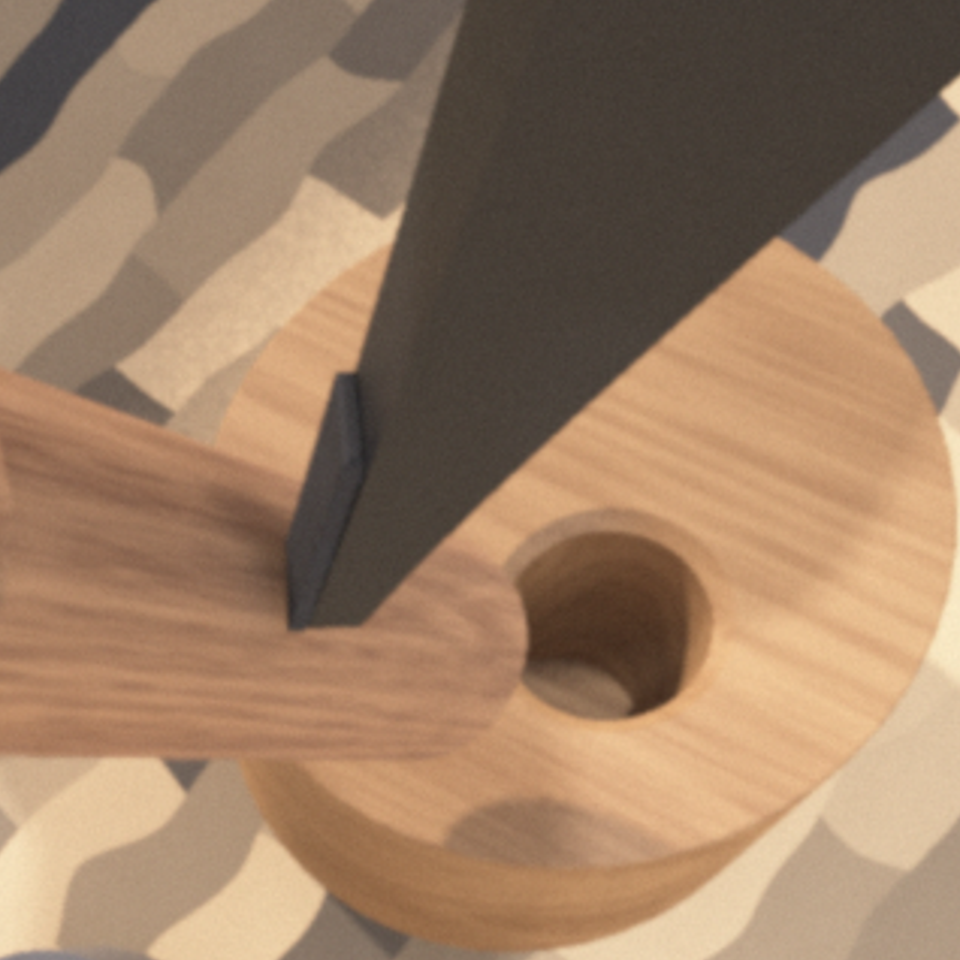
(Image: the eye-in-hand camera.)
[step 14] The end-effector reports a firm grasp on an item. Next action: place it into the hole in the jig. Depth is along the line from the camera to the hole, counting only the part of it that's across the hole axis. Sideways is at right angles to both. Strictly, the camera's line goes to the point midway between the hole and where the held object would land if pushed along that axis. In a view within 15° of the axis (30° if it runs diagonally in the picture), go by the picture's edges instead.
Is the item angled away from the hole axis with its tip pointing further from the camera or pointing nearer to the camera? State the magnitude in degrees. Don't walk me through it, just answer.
Further, 23 degrees
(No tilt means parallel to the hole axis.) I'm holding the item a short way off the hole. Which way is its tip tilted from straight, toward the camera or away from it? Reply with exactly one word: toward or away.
away
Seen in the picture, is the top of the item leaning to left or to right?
left
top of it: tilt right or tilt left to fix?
right
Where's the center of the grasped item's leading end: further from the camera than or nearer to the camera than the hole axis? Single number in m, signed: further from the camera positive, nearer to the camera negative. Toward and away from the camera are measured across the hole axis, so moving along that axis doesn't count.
-0.018
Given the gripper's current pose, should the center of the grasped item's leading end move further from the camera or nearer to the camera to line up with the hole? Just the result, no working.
Further
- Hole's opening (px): (609, 618)
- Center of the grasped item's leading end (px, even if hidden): (421, 649)
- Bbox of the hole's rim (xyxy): [504, 523, 717, 715]
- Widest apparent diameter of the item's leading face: 191 px
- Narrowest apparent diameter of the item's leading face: 173 px
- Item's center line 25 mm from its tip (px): (321, 631)
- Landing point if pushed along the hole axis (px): (410, 713)
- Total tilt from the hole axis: 29 degrees
